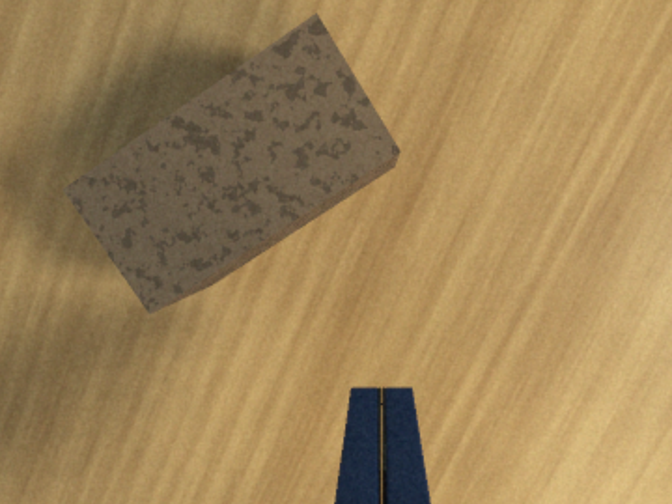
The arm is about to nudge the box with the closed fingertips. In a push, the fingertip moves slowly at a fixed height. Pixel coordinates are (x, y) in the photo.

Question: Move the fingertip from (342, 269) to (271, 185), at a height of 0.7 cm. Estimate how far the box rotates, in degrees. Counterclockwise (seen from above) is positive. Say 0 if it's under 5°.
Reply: 0
